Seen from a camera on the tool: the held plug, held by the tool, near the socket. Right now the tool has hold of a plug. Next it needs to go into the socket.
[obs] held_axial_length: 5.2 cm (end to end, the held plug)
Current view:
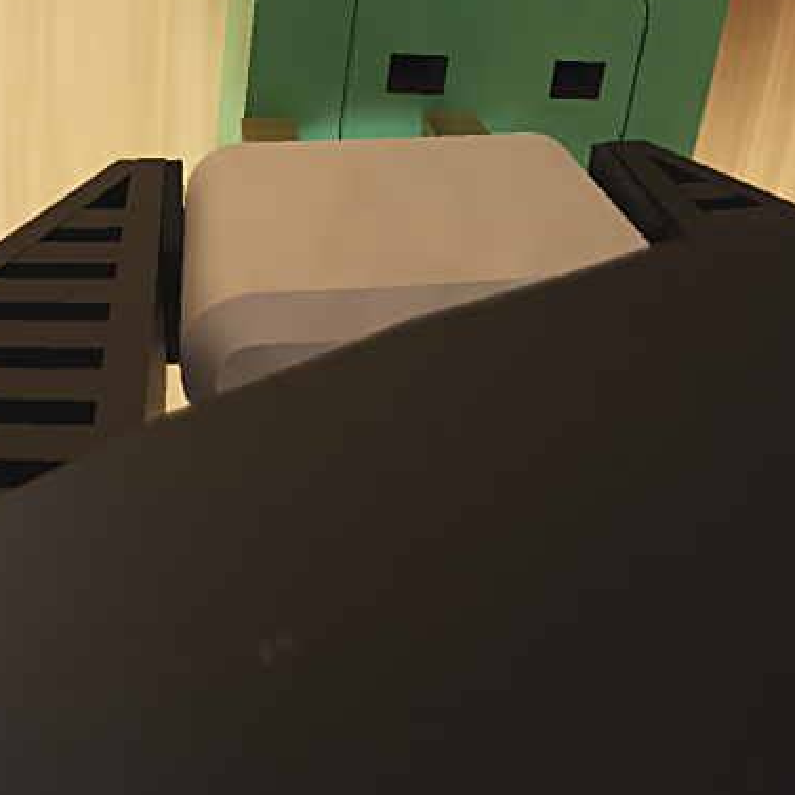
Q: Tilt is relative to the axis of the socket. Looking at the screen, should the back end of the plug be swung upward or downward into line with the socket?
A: downward

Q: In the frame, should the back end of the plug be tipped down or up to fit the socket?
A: down

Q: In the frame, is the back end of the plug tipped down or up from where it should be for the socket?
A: up

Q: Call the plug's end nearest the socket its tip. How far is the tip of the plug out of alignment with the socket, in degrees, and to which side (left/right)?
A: 4.7 degrees, right

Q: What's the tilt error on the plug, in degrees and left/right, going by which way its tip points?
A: 4.7° right

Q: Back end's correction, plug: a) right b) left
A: a

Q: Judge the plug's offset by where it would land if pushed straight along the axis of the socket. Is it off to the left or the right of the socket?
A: left

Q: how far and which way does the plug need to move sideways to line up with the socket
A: 18.5 mm right

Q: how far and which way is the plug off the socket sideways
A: 18.5 mm left

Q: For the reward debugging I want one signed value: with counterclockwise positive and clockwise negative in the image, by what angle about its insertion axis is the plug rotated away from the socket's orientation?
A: 5.6°

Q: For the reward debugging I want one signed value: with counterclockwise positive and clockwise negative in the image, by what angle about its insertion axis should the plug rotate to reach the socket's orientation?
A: -5.6°

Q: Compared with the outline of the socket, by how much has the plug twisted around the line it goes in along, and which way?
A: Anticlockwise, 5.6°.

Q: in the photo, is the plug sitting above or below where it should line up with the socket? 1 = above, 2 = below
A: 2

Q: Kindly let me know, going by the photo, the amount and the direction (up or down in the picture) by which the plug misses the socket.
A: Down, 5.3 mm
